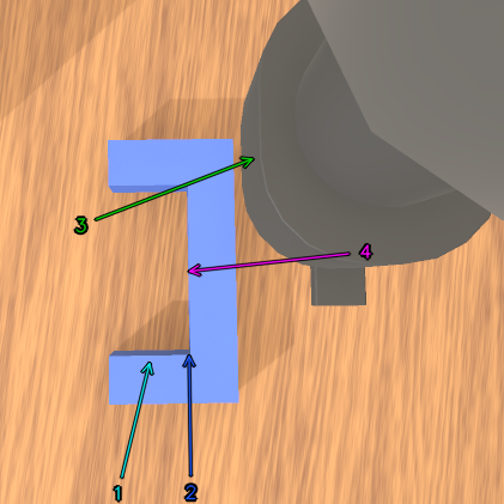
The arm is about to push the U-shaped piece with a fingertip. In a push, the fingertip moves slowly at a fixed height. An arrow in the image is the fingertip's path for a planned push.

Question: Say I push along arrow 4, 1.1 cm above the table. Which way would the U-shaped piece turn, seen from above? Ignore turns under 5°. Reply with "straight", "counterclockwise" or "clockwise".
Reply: straight
